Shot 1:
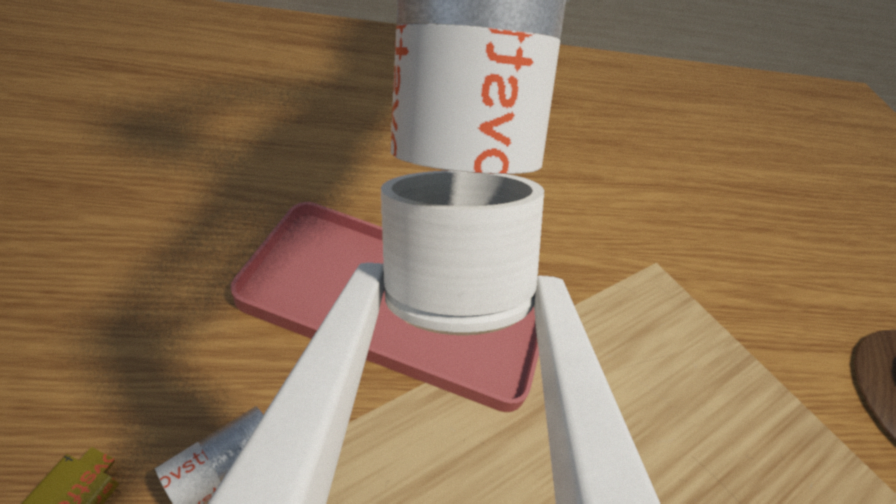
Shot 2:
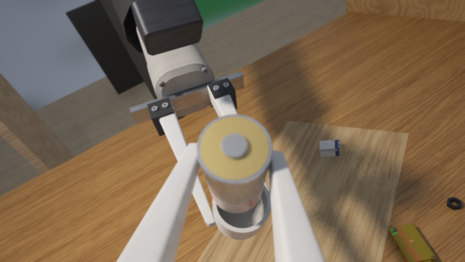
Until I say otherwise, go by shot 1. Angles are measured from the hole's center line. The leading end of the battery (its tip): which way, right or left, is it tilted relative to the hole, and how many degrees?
Left, 4°
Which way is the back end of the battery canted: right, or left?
It's canted right.
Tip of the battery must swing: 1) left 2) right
2
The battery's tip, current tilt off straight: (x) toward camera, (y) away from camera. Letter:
x
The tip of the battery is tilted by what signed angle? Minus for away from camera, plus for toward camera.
+2°
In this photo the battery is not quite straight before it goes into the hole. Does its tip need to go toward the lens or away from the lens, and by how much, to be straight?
Away from the lens, 2°
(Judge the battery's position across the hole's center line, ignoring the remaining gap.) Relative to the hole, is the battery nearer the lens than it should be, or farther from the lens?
Nearer
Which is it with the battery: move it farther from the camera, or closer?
Move it farther from the camera, 6 mm.
